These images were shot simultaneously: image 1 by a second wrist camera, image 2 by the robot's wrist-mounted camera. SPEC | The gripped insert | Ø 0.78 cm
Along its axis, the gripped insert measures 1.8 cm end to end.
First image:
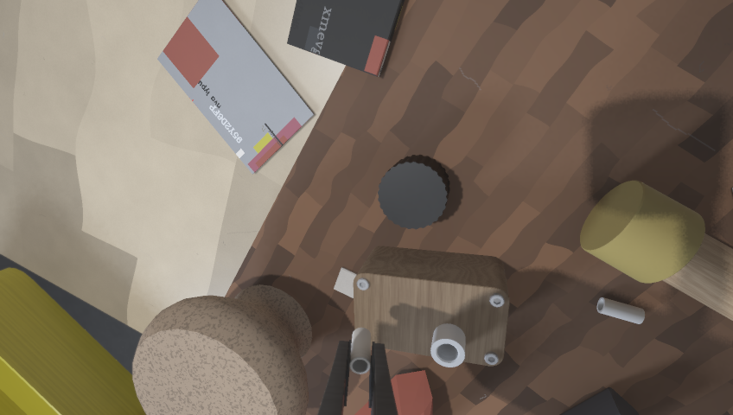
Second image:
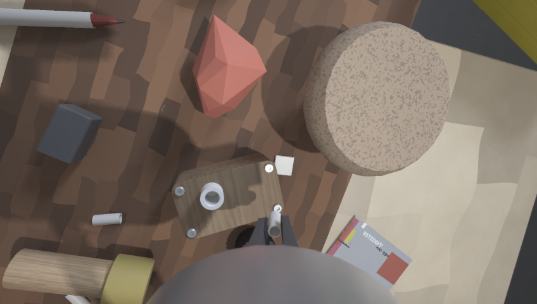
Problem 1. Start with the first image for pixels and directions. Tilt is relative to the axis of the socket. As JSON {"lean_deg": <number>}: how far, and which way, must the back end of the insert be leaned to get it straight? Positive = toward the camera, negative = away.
{"lean_deg": -3}
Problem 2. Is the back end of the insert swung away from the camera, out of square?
No
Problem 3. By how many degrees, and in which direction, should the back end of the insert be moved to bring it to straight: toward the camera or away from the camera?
3°, away from the camera
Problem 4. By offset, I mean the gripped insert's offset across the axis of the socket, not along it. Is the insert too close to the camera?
Yes.
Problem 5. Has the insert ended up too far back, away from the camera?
No
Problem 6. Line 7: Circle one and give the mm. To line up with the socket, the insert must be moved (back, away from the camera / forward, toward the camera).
Back, away from the camera, 8.5 mm
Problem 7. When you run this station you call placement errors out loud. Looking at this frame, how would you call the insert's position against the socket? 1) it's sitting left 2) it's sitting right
1
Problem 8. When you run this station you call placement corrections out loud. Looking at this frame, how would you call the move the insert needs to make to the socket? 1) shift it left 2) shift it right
2
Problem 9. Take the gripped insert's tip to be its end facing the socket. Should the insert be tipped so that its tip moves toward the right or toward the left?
Its tip should move toward the right.
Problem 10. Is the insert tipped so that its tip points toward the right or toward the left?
Its tip points toward the left.
